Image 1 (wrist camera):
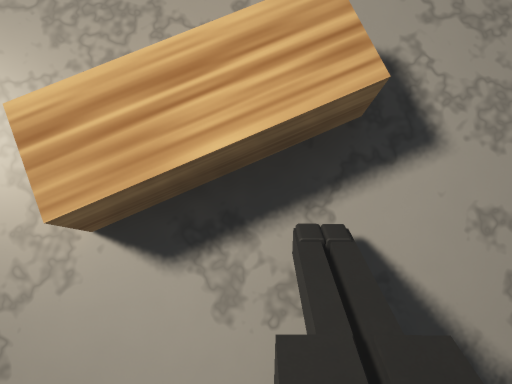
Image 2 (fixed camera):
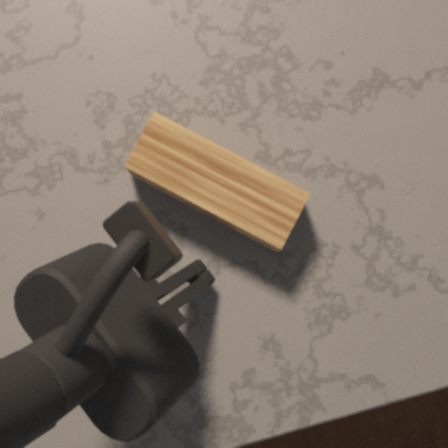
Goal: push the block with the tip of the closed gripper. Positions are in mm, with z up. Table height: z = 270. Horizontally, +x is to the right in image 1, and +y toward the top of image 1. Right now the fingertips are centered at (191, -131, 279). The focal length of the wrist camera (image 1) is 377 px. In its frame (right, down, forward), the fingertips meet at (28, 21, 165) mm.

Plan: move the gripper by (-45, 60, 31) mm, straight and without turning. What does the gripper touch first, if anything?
The block
